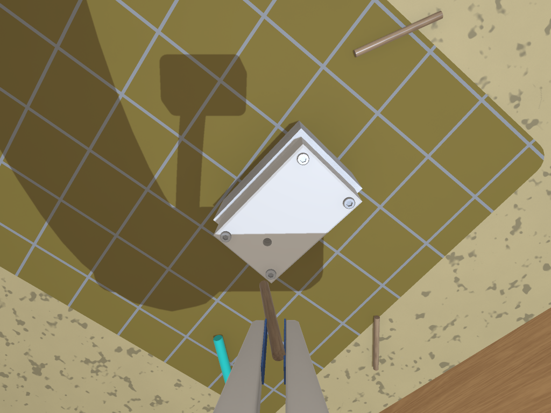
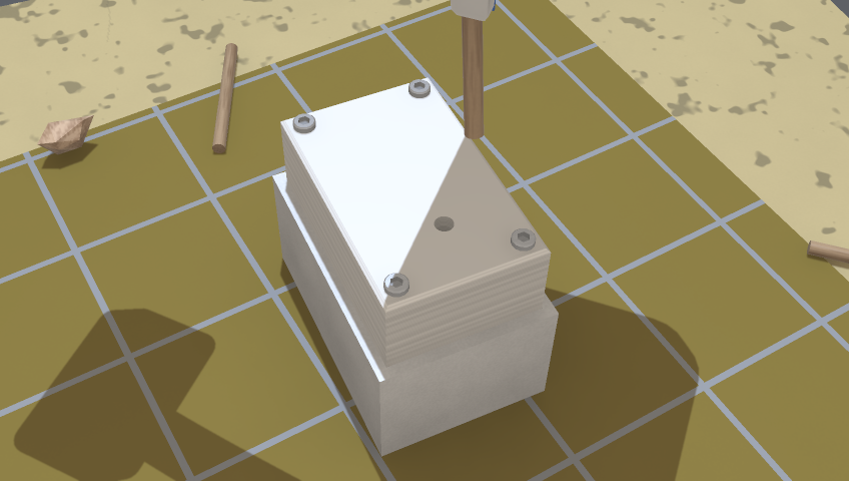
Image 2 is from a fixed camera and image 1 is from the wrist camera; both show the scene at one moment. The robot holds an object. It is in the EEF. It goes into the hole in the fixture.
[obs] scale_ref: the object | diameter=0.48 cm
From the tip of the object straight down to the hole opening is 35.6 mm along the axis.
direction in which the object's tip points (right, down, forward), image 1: [-0.12, -0.23, 0.97]
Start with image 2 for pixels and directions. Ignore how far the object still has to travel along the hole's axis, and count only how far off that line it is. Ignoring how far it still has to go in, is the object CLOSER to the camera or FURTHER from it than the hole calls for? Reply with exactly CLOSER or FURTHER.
CLOSER
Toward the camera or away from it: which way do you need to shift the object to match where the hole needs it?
Away
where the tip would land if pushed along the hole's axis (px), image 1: [267, 251]
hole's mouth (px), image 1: [267, 242]
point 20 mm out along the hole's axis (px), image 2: [446, 171]
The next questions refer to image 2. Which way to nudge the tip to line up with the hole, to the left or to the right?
left
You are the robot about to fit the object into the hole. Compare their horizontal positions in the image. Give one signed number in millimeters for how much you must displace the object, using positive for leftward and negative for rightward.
+6.2 mm
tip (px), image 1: [263, 284]
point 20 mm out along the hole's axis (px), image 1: [265, 258]
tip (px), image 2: [474, 133]
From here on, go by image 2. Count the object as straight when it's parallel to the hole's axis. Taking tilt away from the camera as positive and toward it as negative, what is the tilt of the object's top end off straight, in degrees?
+11°
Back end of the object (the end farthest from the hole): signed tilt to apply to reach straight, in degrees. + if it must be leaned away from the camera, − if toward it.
-11°
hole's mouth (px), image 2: [444, 223]
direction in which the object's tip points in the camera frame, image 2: [0.04, 0.78, 0.62]
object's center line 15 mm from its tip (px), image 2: [473, 79]
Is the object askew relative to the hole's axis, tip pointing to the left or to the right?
right
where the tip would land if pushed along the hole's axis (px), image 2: [467, 230]
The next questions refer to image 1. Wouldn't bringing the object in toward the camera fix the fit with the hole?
Yes
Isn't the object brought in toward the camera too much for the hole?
No
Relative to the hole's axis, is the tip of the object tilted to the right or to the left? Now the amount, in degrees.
8° left
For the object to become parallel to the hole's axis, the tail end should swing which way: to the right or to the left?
left
